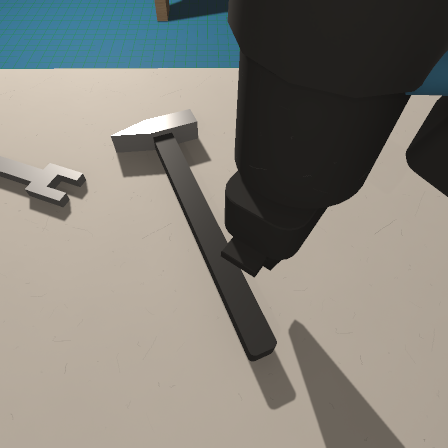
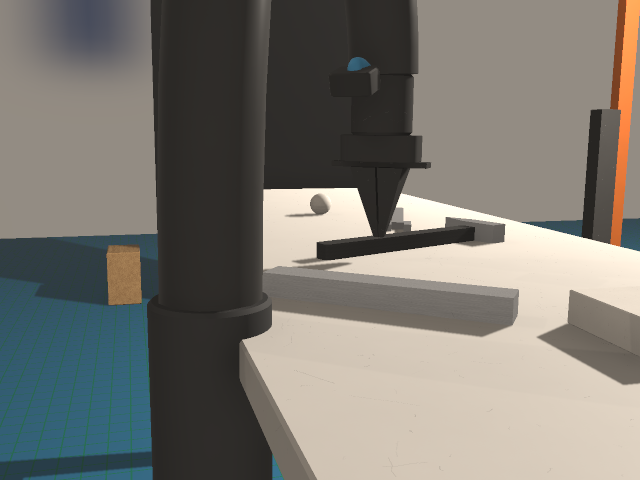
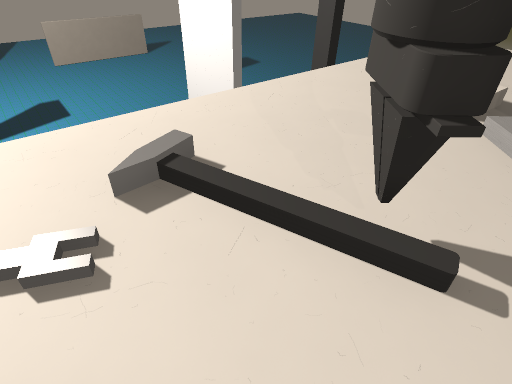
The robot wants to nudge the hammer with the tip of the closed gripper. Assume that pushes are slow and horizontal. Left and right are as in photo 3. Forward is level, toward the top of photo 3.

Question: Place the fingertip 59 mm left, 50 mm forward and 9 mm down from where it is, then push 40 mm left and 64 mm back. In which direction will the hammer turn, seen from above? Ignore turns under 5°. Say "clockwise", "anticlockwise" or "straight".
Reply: clockwise
